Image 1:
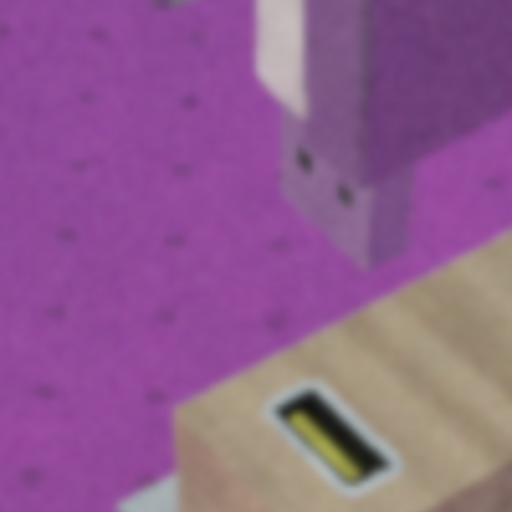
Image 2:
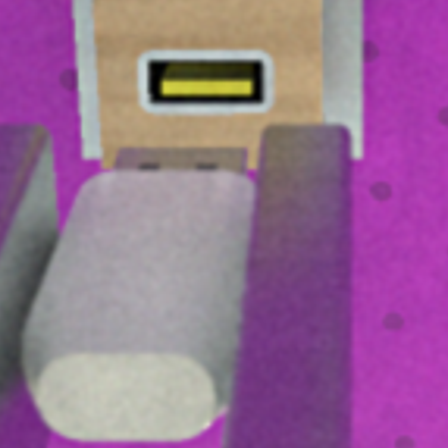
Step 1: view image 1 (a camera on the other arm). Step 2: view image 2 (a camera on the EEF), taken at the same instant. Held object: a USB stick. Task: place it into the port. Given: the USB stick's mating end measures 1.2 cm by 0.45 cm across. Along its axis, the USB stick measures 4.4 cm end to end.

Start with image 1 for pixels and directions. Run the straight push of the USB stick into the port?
Yes. It's lined up and straight, so slide it straight in.
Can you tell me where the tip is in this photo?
(343, 223)
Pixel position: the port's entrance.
(331, 437)
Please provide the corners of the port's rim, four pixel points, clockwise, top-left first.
(270, 409), (312, 386), (394, 465), (351, 490)
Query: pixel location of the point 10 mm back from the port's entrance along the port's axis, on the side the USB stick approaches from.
(336, 359)
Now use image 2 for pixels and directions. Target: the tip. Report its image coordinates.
(184, 168)
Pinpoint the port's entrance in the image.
(205, 82)
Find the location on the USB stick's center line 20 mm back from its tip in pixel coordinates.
(162, 255)
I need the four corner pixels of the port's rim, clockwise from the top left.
(146, 59), (264, 59), (264, 104), (148, 104)
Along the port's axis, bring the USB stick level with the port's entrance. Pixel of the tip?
(205, 82)
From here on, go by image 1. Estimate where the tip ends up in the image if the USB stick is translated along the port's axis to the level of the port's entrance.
(330, 437)
